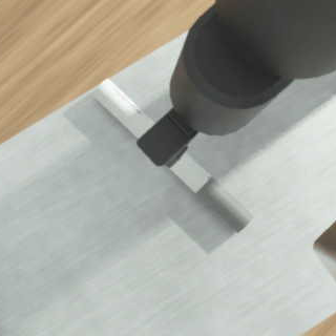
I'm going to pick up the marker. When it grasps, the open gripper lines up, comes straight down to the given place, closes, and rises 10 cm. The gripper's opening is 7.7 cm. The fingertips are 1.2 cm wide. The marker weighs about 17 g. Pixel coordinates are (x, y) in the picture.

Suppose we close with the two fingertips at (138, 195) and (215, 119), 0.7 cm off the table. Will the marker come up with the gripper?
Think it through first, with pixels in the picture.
Way in: clear.
The fingers overlap it by 1.0 cm from their tips.
Width at the pads: 1.5 cm
Once gripped, the pads press on it head-on.
Weight: about 17 g
Center of mass: (172, 155), 0.3 cm horizontally from the middle of where it's gripped
The pads can hold that.
Answer: Yes
